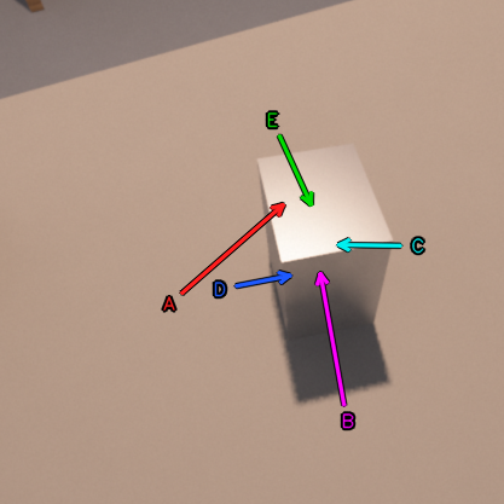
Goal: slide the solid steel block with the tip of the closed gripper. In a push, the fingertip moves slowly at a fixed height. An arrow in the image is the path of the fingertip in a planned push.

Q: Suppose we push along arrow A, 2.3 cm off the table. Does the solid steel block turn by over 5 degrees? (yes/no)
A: yes
